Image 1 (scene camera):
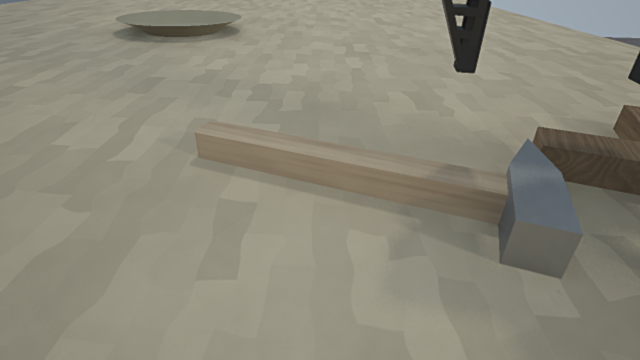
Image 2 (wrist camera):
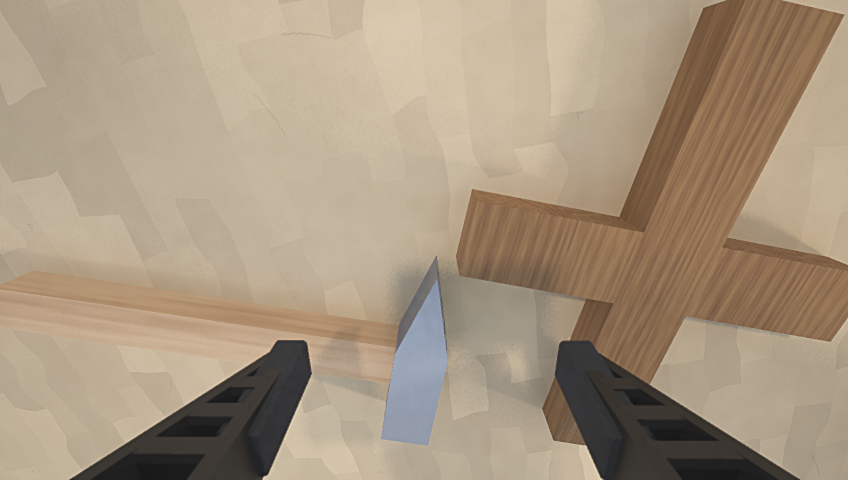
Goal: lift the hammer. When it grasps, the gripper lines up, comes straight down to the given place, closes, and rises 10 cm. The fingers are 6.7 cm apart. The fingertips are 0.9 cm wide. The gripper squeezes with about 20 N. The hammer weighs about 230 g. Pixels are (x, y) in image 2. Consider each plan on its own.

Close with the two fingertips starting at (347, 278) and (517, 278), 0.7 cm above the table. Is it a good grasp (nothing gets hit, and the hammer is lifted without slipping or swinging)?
No.

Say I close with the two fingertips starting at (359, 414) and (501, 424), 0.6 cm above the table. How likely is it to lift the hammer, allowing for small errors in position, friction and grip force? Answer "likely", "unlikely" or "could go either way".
could go either way

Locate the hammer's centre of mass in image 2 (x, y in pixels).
(393, 362)

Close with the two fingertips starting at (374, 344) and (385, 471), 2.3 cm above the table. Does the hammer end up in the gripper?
No

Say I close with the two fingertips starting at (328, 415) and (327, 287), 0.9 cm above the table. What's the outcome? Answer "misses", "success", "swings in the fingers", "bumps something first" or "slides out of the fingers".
success

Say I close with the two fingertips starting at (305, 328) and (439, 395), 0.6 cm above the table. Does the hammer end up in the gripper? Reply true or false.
false
